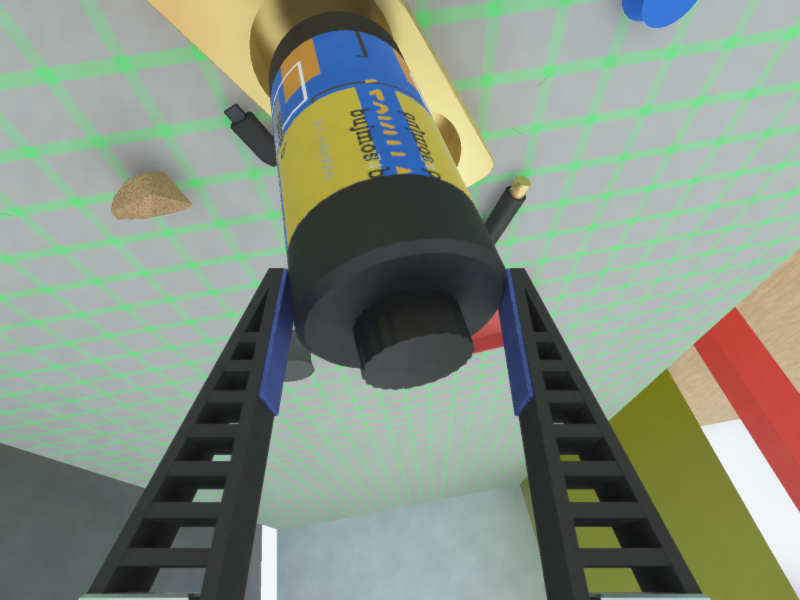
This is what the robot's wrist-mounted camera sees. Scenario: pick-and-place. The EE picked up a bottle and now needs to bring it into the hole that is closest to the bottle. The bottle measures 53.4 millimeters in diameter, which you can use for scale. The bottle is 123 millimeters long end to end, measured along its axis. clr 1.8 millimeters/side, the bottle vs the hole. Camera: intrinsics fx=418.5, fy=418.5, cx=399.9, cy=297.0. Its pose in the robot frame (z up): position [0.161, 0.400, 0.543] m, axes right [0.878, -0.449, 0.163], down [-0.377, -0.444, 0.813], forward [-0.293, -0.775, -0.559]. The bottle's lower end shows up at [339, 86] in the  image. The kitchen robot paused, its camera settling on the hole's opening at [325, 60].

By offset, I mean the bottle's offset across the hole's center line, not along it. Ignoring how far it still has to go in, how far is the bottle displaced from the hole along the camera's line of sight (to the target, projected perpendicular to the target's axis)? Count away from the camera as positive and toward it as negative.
+3.9 mm
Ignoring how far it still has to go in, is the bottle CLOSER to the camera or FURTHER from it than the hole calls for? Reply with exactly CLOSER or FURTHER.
FURTHER
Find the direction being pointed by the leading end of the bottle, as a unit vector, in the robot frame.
[-0.06, 0.03, -1.00]
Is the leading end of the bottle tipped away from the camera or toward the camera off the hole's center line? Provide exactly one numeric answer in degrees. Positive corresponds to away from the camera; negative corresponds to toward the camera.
0
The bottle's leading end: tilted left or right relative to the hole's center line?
left
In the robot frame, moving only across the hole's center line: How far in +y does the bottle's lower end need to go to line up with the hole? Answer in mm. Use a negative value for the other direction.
5.4
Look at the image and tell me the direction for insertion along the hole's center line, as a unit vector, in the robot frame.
[0.00, 0.00, -1.00]
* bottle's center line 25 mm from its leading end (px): [349, 122]
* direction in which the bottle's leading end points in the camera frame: [-0.23, -0.80, 0.55]
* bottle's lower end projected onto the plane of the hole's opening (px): [336, 69]
